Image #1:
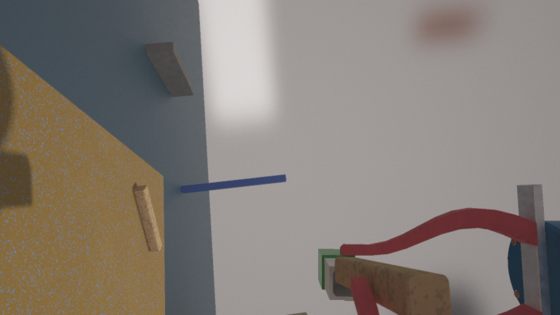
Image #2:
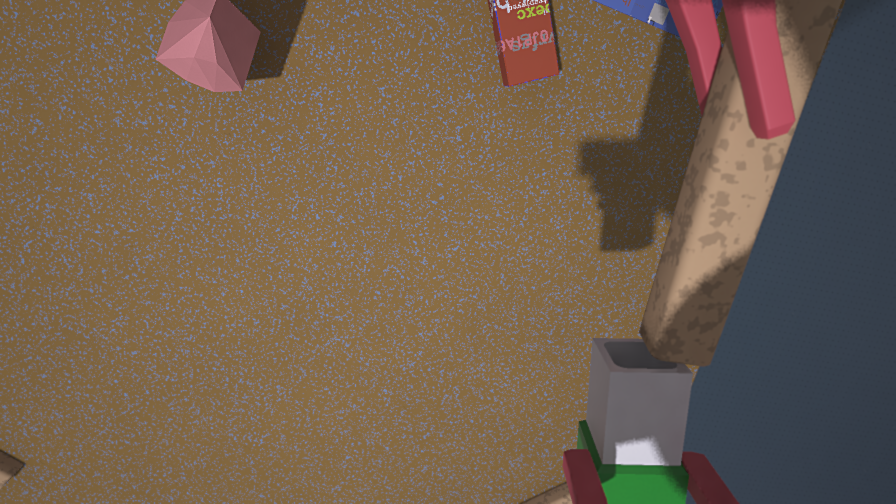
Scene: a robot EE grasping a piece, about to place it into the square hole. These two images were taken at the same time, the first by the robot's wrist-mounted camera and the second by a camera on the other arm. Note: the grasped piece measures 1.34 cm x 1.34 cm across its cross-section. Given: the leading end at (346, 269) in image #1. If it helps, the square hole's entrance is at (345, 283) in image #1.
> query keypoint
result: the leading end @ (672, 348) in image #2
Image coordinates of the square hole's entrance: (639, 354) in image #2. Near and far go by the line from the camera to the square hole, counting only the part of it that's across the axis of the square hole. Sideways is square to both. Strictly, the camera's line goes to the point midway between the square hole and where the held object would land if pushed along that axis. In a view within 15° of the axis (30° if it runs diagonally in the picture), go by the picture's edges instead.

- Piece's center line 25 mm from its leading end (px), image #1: (362, 275)
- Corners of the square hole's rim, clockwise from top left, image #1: (332, 269), (358, 270), (358, 296), (332, 296)
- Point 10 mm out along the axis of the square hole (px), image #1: (349, 288)
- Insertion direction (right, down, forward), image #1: [0.01, 0.11, 0.99]
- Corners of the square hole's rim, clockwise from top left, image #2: (601, 341), (659, 342), (681, 369), (616, 368)
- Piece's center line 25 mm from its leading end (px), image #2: (705, 247)
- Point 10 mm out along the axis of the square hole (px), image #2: (643, 313)
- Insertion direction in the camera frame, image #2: [0.00, 0.96, 0.26]
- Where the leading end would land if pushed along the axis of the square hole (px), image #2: (671, 355)
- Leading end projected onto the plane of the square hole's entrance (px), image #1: (346, 269)

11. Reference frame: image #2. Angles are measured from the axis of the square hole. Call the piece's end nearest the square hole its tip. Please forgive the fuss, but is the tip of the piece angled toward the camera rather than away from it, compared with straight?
No

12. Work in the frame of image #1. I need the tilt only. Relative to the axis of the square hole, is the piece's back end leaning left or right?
Right

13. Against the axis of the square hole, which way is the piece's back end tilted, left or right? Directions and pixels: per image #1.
Right

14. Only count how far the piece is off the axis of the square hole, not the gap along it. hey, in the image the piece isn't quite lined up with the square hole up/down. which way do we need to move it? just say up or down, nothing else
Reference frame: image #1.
down

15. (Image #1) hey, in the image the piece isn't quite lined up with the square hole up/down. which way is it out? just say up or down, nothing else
up
